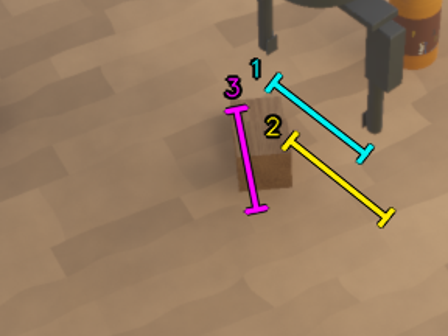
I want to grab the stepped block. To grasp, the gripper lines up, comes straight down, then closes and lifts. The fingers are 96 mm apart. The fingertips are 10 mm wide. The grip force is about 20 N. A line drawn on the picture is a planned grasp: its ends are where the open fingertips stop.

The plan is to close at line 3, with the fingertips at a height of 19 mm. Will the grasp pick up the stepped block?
Yes
